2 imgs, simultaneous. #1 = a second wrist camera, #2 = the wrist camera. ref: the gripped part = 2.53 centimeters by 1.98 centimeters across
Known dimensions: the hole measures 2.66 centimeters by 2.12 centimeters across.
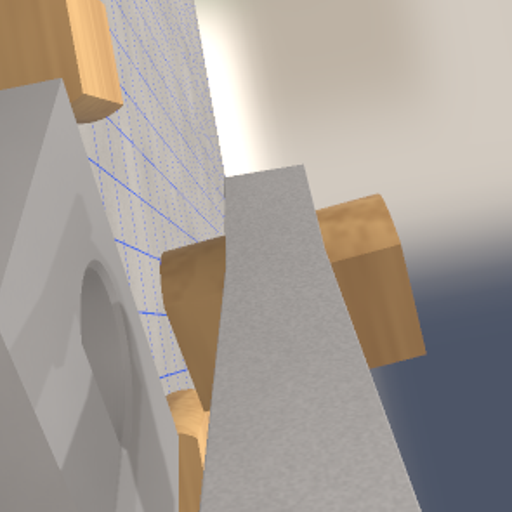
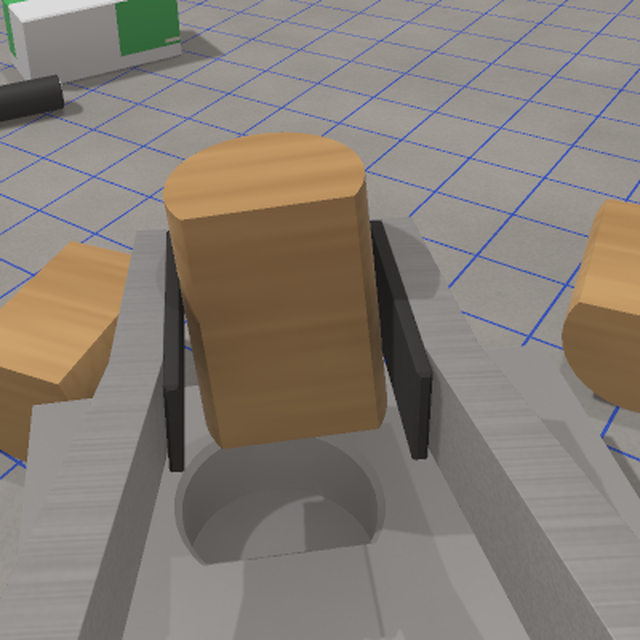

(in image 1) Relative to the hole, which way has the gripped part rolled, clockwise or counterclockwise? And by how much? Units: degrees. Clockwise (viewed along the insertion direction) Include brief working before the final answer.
Across its leading end, its midline runs from (160, 266) to (206, 389)
Matched to the hole, that would run from (160, 270) to (206, 385)
So it's rolled about 4° clockwise
Answer: Clockwise, 4 degrees

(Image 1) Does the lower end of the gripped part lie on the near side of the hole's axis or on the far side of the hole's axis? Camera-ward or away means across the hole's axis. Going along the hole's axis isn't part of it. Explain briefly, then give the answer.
Image 1: leading end at (184, 330), hole at (108, 355)
Image 2: leading end at (294, 401), hole at (278, 499)
Let g be the gap along the axis, d the offset away from image 1's camera, and s the offset downward in image 1
s ≈ -1.6 mm
In image 1 it looks 12.1 mm out along the axis: 0.97 g + 0.23 d = 12.1
In image 2 it looks 3.0 mm across the axis (right is positive): 0.59 d + 0.81 s = 3.0
Solving: g = 10.7 mm, d = 7.3 mm
Answer: Far side

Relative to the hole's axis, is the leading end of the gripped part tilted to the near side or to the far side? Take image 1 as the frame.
Far side

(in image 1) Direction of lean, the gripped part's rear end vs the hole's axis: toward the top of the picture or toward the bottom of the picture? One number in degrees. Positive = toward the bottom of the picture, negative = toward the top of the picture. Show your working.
Leading end at (184, 330)
30 mm back along its center line: (369, 281)
If it were straight, that would be at (372, 295)
The difference has a component of 14.8 px toward the top of the picture
At about 6.65 px/mm, that's 14.8 / 6.65 = 2.2 mm
Its rear end leans asin(2.2 / 30) = 4° that way, so its leading end points toward the bottom of the picture
Answer: -4
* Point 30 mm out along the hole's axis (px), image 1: (307, 319)
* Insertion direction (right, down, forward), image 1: [-0.98, 0.19, 0.05]
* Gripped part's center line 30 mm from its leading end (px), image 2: (267, 214)
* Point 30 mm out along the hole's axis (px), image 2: (268, 320)
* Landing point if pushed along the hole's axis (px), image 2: (297, 459)
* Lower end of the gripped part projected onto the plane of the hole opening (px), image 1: (118, 342)

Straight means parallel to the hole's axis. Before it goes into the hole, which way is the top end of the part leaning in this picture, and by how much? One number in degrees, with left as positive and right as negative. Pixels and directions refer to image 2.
4°
